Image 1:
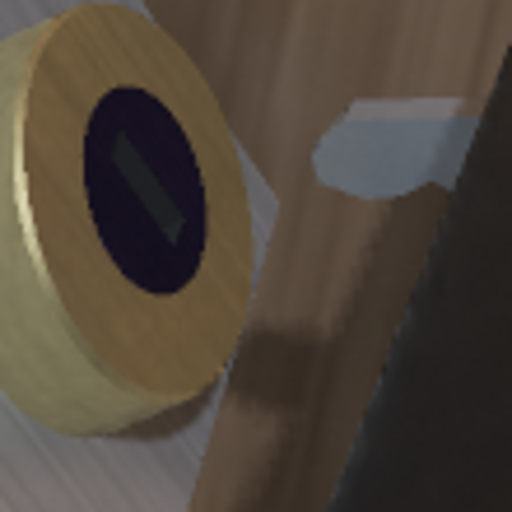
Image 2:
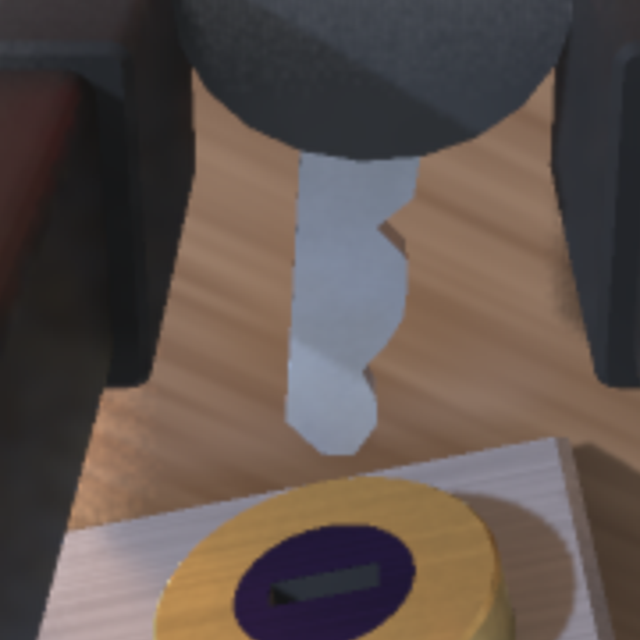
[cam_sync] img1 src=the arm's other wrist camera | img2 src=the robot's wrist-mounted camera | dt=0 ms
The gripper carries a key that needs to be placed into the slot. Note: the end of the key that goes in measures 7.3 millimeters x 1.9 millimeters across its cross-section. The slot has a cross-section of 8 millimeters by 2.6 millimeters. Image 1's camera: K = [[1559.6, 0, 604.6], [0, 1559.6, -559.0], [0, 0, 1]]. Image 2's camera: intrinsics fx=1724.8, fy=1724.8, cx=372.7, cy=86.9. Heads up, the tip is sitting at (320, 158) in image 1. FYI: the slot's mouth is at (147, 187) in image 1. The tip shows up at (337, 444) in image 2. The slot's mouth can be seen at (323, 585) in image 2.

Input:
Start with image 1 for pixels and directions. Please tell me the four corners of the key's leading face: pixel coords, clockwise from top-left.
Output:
(322, 134), (330, 162), (319, 183), (310, 155)
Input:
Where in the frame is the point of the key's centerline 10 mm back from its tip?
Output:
(462, 155)
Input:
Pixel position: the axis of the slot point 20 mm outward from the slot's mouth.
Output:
(410, 66)
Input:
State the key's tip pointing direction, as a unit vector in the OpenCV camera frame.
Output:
[-0.95, 0.14, 0.27]
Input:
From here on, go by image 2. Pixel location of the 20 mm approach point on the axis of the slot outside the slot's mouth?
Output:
(256, 348)
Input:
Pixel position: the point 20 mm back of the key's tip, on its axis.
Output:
(355, 217)
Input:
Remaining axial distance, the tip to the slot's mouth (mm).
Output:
11 mm
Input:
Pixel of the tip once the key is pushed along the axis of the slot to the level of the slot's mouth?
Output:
(372, 572)
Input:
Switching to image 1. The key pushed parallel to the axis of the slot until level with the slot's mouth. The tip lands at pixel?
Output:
(176, 224)
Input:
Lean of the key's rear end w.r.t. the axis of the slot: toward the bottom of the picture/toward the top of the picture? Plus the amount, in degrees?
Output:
Down, 20 degrees
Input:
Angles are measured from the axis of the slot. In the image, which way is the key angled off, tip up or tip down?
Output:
Tip up
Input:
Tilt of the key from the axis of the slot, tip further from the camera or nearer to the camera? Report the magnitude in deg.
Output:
Further, 3 degrees
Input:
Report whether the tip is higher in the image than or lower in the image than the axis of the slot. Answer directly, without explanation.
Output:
Lower
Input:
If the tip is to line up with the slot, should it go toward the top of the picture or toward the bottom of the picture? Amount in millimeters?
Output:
Up, 3 mm
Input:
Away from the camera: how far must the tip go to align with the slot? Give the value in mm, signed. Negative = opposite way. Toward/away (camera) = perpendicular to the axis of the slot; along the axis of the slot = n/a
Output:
-2
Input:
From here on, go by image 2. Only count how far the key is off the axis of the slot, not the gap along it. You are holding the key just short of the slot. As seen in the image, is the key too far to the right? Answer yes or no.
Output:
Yes
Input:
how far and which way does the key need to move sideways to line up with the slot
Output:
4 mm left
